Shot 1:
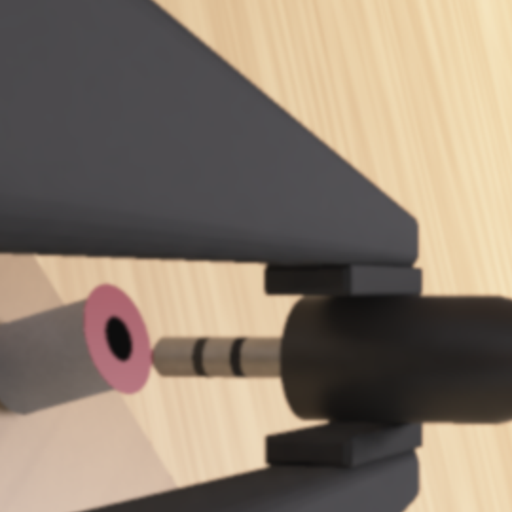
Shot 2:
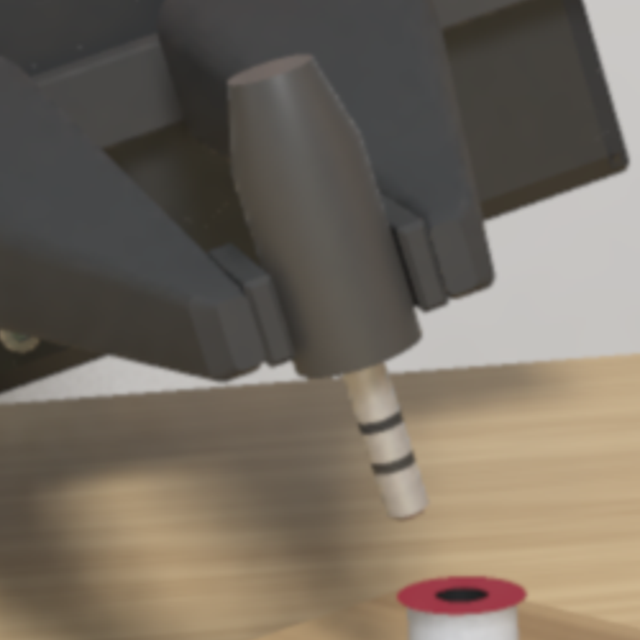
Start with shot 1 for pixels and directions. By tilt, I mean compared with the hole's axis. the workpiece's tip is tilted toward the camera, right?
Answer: no

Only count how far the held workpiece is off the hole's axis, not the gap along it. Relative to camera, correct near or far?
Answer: Far

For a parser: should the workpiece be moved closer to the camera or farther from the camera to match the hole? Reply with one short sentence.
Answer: It should be moved farther from the camera.

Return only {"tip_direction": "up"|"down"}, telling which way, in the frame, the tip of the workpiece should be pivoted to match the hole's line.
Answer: {"tip_direction": "down"}

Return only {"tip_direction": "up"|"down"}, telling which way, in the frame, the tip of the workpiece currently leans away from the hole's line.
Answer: {"tip_direction": "up"}

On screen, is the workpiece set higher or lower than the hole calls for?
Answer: lower

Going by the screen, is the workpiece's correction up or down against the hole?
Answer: The correction is up on the screen.

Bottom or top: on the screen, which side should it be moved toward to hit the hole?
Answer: top
